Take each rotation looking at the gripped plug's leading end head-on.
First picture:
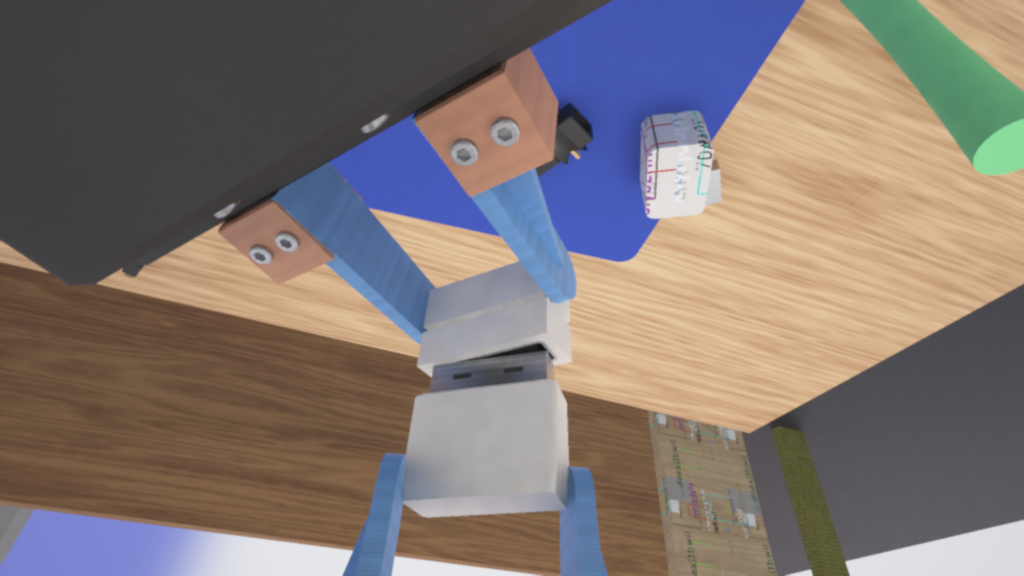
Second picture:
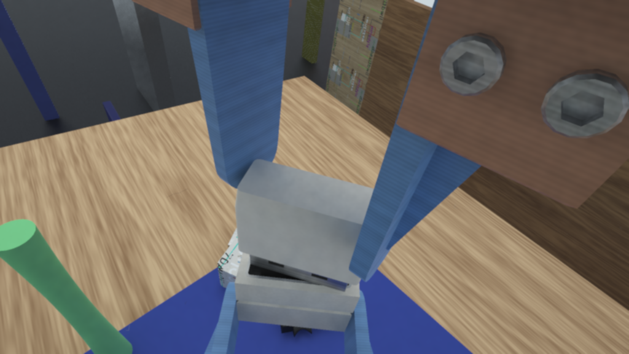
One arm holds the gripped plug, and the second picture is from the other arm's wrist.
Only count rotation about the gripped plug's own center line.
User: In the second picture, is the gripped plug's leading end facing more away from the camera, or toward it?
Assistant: away
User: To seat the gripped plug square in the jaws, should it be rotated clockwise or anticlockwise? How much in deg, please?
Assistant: 23° anticlockwise
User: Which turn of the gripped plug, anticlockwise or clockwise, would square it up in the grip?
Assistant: anticlockwise
